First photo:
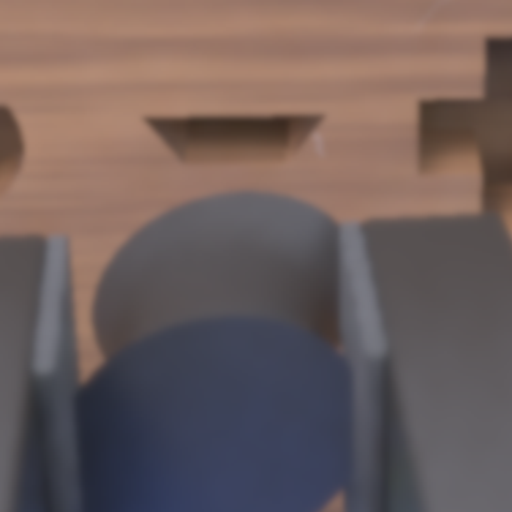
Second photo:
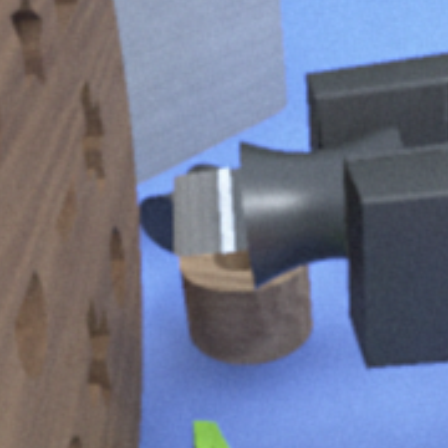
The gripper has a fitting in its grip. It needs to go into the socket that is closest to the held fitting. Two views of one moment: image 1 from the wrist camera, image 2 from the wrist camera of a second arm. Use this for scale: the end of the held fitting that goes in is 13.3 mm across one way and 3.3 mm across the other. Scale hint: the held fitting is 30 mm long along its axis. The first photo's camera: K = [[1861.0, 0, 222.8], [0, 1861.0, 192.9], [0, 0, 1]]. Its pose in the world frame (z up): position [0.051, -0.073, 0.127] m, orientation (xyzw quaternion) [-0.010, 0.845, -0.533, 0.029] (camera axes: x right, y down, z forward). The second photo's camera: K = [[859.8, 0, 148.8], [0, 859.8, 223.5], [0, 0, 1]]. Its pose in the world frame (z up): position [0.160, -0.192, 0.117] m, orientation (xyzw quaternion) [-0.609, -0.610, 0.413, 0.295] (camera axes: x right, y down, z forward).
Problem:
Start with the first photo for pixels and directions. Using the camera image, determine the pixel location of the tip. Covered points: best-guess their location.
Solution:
(233, 247)
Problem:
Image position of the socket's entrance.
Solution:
(235, 140)
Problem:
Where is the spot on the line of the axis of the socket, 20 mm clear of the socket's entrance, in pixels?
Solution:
(224, 246)
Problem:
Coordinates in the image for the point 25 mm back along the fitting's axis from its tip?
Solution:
(215, 403)
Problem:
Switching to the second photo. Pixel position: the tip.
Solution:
(175, 222)
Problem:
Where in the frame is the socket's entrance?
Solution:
(68, 213)
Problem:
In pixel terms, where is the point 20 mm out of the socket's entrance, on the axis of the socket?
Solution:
(214, 200)
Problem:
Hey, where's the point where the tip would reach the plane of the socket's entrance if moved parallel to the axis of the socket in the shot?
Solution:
(72, 230)
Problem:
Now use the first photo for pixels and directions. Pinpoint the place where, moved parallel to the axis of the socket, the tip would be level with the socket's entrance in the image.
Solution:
(240, 171)
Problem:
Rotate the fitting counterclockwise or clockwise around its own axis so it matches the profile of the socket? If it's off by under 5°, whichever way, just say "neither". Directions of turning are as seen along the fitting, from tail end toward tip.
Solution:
clockwise
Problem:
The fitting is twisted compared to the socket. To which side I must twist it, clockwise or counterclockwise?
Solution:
Clockwise
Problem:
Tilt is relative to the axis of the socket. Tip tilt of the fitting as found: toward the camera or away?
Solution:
As found, the tip is tilted 2° away from the camera.
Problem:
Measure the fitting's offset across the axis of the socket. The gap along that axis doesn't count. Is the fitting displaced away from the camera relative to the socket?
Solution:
Yes
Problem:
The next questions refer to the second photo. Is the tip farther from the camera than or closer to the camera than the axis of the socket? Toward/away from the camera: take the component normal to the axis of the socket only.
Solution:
farther
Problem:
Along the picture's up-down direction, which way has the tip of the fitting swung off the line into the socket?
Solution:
Downward
